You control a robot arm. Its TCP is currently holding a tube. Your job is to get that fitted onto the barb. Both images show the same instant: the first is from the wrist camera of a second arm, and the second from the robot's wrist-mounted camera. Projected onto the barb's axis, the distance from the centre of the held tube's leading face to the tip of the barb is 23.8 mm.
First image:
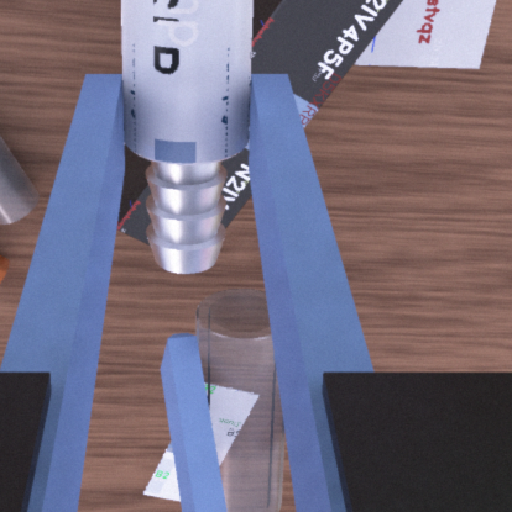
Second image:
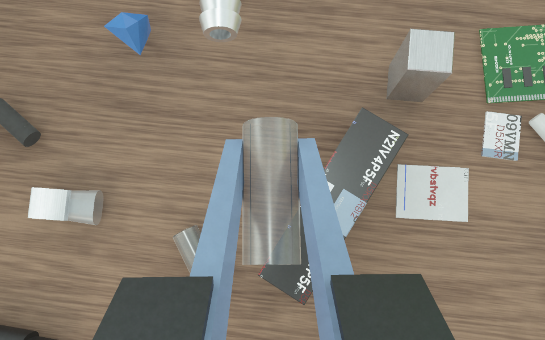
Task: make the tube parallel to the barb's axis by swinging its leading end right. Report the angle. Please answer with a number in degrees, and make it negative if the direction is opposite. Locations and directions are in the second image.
0
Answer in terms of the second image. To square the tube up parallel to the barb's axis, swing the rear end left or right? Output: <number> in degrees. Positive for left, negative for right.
0
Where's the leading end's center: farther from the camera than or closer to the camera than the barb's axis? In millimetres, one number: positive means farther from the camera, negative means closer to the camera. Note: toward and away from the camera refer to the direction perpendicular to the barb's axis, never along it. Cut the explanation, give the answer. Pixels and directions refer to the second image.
+17
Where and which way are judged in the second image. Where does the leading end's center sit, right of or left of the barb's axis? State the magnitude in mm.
16 mm right
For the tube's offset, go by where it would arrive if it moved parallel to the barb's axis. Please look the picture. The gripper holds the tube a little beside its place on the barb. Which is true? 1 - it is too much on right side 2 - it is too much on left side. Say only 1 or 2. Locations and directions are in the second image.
1
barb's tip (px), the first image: (185, 258)
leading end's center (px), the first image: (243, 312)
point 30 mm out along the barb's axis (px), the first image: (185, 404)
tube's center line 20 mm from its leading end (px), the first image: (241, 396)
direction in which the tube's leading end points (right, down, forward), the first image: [0.00, -0.92, -0.39]
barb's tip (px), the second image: (220, 34)
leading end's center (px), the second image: (270, 124)
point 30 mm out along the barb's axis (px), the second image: (219, 127)
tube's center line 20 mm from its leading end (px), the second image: (270, 183)
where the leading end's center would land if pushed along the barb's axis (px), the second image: (269, 59)
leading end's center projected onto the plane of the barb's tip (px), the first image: (246, 203)
